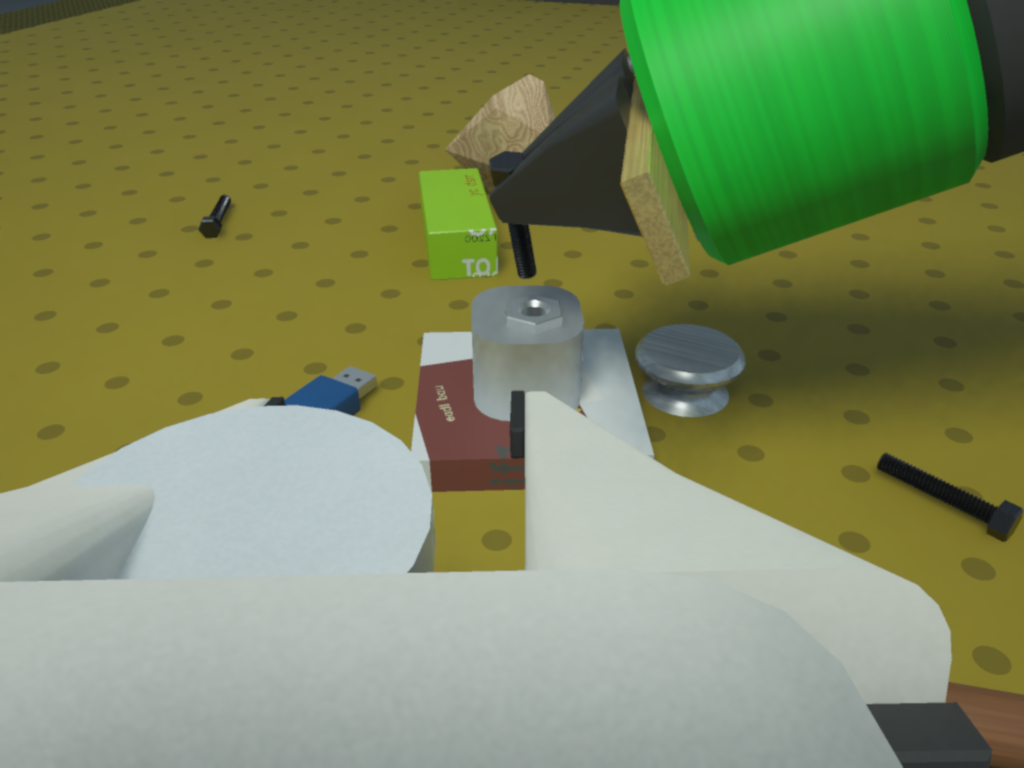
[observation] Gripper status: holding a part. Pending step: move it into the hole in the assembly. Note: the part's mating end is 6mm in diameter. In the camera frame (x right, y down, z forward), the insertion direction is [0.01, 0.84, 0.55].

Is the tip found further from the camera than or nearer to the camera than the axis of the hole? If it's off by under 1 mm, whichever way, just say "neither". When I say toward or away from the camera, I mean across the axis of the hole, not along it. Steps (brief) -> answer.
Tip at (527,273), hole at (533,308)
Gap along the axis ≈ 10.6 mm
Pushed straight in, it lands at (527,304)
Its miss has a component of 3.5 px further from the camera
Scale that way ≈ 1.55 px/mm
Offset = 3.5 / 1.55 = 2.3 mm
Final answer: Further
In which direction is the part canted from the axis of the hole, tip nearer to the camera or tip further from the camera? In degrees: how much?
12° further
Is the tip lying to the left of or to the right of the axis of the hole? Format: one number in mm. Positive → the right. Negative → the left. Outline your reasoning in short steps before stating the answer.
Tip at (527,273), hole at (533,308)
Gap along the axis ≈ 10.6 mm
Pushed straight in, it lands at (527,304)
Its miss has a component of 6.5 px to the left
Scale that way ≈ 3.28 px/mm
Offset = 6.5 / 3.28 = 2.0 mm
Final answer: -2.0
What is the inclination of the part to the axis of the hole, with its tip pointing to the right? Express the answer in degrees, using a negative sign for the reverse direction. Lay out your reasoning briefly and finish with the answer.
Tip at (527,273)
30 mm back along its center line: (511,188)
If it were straight, that would be at (527,176)
The difference has a component of 15.7 px to the left
At about 3.61 px/mm, that's 15.7 / 3.61 = 4.3 mm
Its rear end leans asin(4.3 / 30) = 8° that way, so its tip points to the right
Final answer: 8
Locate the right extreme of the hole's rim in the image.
(546,308)
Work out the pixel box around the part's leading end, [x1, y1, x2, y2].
[517, 267, 536, 279]
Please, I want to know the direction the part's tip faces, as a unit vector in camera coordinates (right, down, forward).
[0.16, 0.69, 0.71]
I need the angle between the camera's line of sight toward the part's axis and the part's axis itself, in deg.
52
